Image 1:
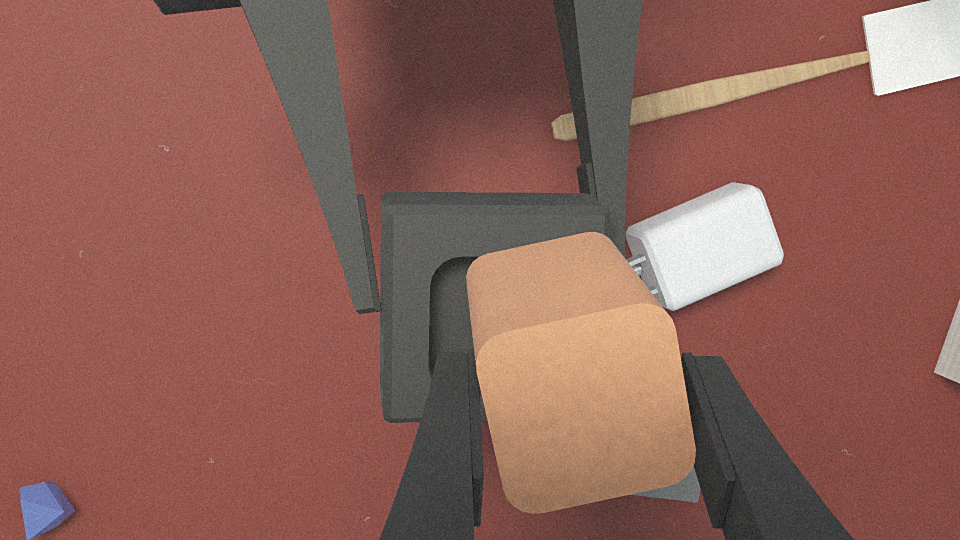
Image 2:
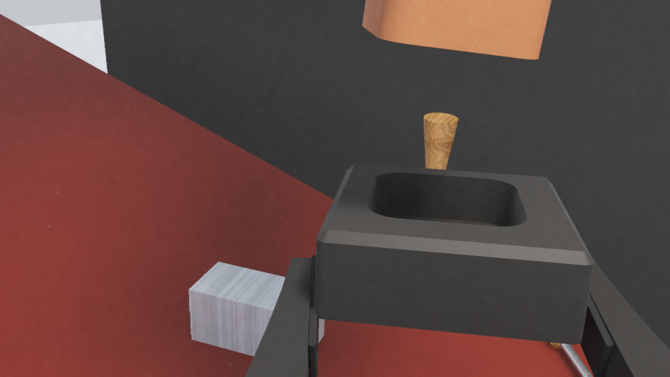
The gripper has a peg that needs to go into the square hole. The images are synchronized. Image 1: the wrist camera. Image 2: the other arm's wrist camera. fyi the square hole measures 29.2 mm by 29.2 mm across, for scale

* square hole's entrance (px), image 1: (501, 326)
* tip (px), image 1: (551, 315)
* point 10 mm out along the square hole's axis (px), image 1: (509, 342)
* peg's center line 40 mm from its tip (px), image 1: (586, 407)
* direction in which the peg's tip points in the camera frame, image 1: [-0.04, -0.25, 0.97]
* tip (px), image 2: (444, 40)
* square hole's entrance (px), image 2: (445, 196)
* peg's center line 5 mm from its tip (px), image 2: (450, 10)
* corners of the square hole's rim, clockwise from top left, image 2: (377, 170), (513, 180), (531, 229), (364, 215)
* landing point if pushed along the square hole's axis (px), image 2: (430, 215)
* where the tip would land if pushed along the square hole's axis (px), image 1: (518, 269)

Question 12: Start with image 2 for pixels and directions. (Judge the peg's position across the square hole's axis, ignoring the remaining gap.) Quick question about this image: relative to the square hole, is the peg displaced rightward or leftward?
It's displaced leftward.

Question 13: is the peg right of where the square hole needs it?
no

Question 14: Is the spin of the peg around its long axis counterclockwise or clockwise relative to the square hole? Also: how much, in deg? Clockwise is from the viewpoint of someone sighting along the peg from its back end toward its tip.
counterclockwise, 14 degrees

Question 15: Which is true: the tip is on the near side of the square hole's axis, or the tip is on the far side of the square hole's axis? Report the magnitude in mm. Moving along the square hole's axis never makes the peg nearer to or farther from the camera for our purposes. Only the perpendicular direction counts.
near side, 12.0 mm

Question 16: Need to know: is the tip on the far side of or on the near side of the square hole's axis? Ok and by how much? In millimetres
near side, 12.0 mm

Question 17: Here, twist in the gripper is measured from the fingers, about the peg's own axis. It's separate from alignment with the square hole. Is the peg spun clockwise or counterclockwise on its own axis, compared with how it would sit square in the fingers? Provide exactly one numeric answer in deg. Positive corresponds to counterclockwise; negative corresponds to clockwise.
14

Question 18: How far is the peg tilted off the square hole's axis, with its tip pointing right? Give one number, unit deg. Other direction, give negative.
-6

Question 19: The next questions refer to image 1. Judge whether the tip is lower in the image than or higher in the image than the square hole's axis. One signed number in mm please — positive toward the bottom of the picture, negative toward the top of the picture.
-11.8

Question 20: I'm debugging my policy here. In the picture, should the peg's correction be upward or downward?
Downward

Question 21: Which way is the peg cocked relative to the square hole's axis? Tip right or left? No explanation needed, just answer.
right

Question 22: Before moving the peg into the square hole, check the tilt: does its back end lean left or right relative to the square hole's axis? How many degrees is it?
left, 6 degrees
